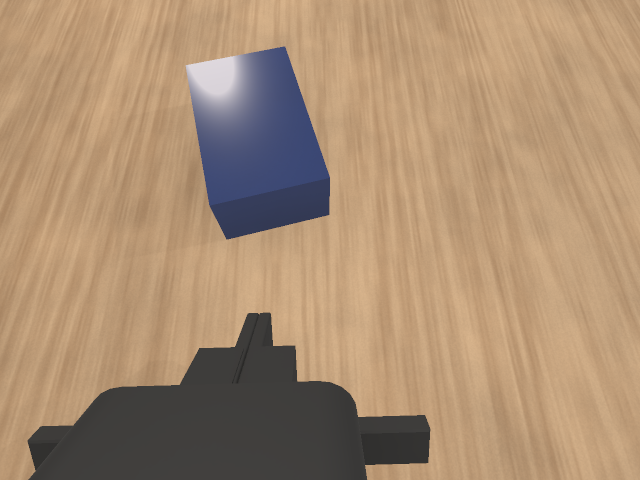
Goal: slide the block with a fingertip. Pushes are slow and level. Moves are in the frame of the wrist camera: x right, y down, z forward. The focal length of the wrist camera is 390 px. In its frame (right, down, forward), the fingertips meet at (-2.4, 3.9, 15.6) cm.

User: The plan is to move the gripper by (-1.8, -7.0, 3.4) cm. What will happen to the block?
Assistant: It slides, and turns clockwise by about 10° (seen from above).

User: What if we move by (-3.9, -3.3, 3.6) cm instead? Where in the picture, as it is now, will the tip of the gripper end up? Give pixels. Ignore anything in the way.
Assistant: (192, 253)

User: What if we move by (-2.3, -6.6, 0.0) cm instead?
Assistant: (204, 174)
